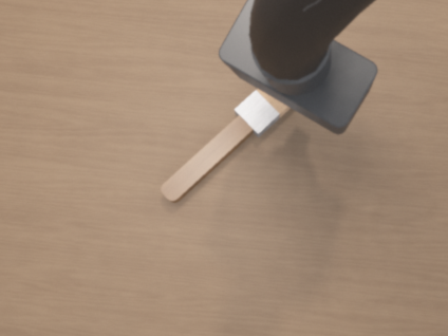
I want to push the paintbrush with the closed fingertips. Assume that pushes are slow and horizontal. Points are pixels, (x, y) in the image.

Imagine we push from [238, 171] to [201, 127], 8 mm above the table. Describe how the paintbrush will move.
It slides, and turns clockwise by about 30° (seen from above).
